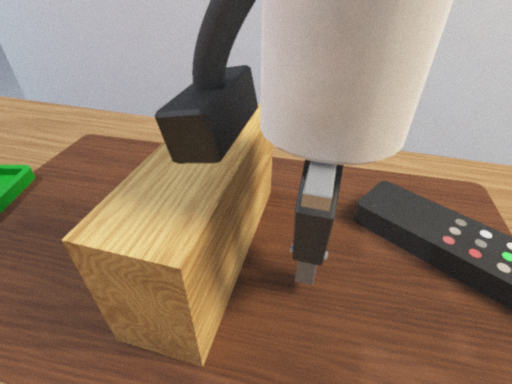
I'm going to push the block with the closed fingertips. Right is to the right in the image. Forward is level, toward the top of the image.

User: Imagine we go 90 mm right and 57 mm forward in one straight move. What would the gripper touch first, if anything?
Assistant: The remote
